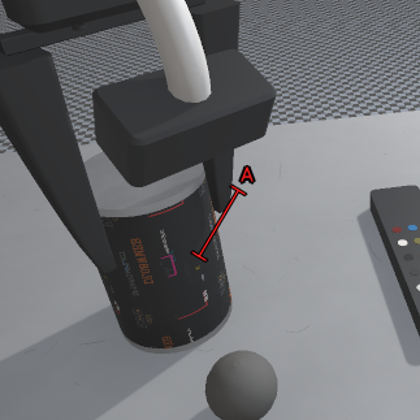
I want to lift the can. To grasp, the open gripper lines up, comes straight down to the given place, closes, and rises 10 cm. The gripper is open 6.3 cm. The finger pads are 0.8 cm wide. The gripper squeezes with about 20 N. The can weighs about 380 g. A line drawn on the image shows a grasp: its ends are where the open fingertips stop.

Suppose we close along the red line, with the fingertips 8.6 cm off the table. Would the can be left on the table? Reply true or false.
true
